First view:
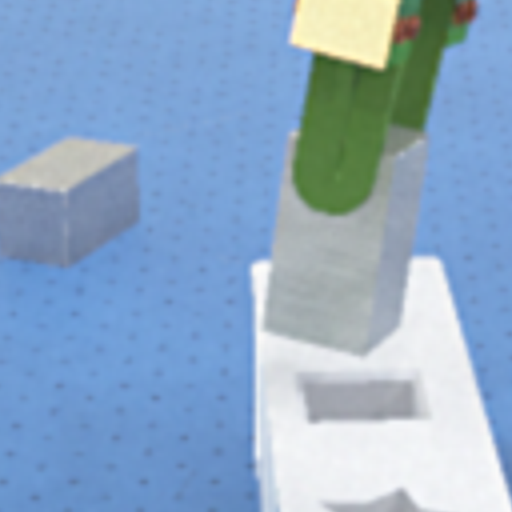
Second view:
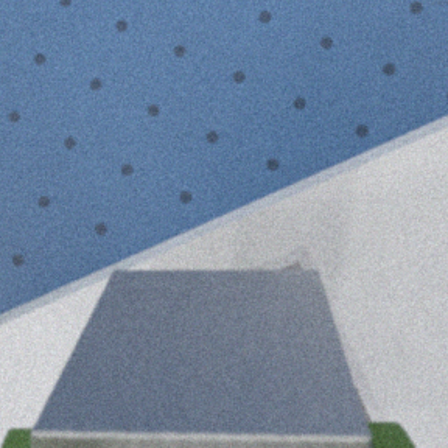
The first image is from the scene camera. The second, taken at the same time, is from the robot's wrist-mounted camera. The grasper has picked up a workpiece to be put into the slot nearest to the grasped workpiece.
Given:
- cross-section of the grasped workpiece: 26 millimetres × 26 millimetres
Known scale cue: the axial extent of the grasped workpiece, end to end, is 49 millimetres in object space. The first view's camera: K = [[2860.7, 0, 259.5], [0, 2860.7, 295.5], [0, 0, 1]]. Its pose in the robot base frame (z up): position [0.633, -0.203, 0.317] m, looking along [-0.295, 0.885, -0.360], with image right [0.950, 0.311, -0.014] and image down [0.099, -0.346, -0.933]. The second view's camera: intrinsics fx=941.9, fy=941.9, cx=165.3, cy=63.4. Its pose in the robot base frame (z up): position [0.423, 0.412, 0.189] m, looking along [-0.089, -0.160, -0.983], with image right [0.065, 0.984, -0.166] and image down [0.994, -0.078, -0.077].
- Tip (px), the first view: (331,330)
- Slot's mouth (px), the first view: (361,395)
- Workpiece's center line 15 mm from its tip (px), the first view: (340,270)
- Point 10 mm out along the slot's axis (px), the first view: (361,356)
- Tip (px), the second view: (216,370)
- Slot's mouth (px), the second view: (252,387)
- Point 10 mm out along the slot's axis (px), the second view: (246,406)
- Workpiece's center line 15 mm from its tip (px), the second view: (213,419)
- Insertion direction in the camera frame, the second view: [0.17, 0.08, 0.98]
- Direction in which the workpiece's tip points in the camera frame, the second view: [0.08, -0.04, 1.00]
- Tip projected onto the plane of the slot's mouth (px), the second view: (230,341)
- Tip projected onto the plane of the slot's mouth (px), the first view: (331,396)

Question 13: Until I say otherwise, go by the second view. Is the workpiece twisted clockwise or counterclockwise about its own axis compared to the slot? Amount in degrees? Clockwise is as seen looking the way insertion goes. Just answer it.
24° clockwise

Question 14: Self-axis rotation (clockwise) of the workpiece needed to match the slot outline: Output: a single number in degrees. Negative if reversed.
-24

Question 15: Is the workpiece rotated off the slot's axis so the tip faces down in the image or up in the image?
Up

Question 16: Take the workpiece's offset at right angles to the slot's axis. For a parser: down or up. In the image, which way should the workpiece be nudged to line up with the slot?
down

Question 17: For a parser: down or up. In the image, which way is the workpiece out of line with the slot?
up

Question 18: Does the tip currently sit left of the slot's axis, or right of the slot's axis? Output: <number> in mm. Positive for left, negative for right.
3

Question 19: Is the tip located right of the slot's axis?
No

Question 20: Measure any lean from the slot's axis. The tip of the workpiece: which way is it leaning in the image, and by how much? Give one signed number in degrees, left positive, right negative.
5°

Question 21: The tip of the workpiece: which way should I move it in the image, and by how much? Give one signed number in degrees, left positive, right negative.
-5°
